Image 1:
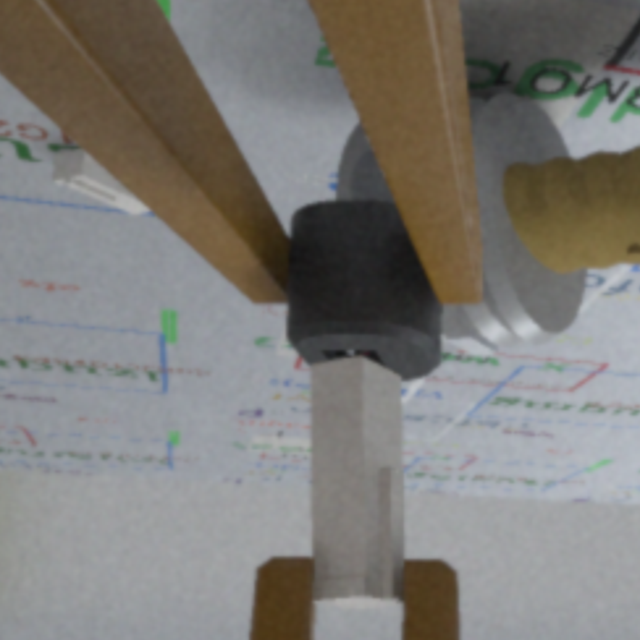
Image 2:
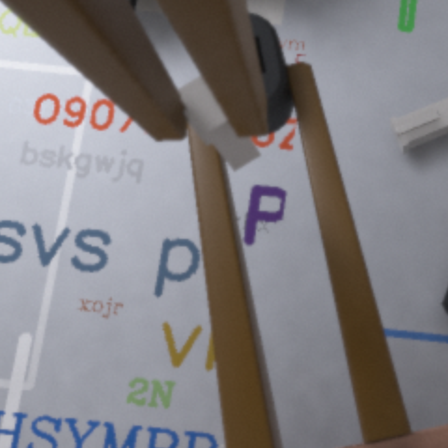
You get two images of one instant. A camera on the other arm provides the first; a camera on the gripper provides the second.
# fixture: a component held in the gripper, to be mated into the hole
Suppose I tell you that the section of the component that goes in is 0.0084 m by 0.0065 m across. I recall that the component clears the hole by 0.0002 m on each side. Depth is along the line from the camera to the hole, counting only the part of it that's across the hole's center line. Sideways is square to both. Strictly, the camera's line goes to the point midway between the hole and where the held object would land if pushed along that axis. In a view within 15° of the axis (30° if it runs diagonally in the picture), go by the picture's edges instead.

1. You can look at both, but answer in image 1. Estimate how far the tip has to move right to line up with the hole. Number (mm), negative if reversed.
-0.2

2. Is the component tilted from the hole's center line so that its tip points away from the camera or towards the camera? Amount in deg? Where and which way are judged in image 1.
1° away

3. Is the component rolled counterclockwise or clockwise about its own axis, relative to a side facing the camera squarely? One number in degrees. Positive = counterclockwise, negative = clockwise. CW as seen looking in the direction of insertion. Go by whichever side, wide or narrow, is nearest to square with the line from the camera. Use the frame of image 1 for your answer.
+31

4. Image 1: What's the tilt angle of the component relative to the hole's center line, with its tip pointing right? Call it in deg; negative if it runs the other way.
-2

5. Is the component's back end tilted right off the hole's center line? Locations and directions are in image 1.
yes

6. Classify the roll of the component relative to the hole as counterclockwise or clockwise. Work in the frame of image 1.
counterclockwise

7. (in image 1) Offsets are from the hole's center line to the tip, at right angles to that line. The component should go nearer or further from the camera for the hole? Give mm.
Further, 23.2 mm.

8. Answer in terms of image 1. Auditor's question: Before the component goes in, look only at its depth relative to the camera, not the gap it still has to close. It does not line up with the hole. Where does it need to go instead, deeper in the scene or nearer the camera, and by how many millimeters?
Deeper in the scene, 23.2 mm

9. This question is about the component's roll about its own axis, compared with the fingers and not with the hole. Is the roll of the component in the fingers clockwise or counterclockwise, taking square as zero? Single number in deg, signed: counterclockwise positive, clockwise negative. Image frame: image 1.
+29
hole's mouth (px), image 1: (355, 360)
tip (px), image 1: (356, 368)
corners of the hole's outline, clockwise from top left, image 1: (320, 350), (375, 350), (387, 370), (335, 370)
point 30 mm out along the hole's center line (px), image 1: (347, 590)
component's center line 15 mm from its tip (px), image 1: (358, 500)
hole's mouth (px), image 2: (246, 57)
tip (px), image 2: (238, 147)
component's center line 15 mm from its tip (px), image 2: (221, 123)
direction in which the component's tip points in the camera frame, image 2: [0.04, 0.15, 0.99]
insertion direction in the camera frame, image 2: [-0.01, 0.16, 0.99]
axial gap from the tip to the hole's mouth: 7.7 mm
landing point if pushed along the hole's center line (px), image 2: (244, 158)
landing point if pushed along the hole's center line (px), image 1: (358, 302)
